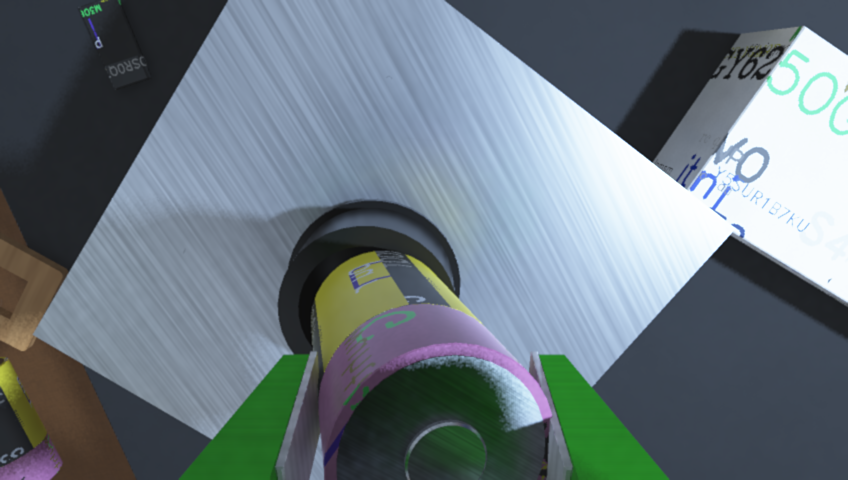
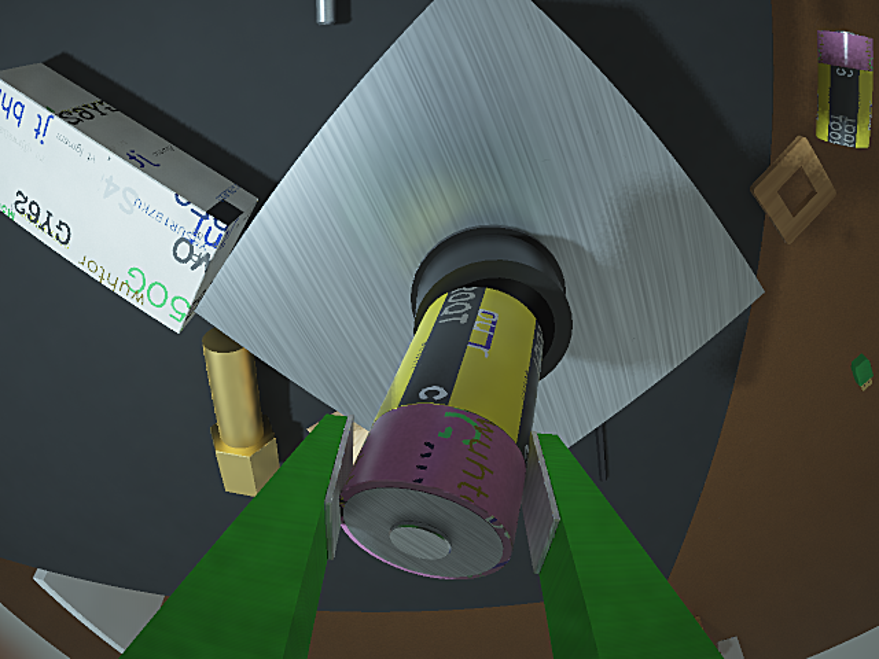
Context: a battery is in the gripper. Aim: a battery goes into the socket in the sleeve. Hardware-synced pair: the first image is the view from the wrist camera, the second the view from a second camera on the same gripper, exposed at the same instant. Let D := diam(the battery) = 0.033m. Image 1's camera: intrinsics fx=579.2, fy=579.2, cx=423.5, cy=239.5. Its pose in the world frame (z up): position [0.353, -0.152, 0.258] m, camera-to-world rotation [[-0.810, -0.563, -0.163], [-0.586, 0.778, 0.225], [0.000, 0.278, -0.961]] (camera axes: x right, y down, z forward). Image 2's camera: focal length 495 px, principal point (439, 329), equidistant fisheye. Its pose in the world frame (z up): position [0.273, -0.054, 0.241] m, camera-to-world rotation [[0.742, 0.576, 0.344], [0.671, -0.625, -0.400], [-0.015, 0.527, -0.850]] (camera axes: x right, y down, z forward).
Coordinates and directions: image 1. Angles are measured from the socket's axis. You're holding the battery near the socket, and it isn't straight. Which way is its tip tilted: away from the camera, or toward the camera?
away

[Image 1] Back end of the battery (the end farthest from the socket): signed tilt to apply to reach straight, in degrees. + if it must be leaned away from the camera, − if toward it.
8°

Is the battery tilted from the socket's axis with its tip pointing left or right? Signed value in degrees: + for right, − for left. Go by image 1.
-11

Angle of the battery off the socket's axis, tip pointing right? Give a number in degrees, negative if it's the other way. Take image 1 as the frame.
-11

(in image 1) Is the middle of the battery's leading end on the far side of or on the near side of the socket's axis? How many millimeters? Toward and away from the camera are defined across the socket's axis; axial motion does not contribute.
0.9 mm to the near side

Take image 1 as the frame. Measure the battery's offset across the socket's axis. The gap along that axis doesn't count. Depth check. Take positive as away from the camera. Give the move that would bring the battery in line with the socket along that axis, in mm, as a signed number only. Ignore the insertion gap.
+0.9

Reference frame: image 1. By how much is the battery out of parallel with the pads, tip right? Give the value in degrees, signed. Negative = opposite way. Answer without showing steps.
-12
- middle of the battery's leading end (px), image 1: (381, 318)
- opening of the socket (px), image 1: (367, 312)
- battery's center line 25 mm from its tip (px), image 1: (399, 357)
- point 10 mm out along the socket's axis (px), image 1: (363, 329)
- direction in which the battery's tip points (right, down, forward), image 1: [-0.21, -0.19, 0.96]
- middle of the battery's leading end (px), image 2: (481, 340)
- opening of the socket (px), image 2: (493, 333)
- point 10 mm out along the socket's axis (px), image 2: (496, 354)
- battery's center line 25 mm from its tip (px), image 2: (462, 404)
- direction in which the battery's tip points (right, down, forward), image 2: [0.24, -0.57, 0.79]
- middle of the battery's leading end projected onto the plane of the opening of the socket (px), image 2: (480, 332)
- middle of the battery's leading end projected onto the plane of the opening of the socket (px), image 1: (382, 311)

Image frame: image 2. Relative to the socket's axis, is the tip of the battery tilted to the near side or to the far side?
near side
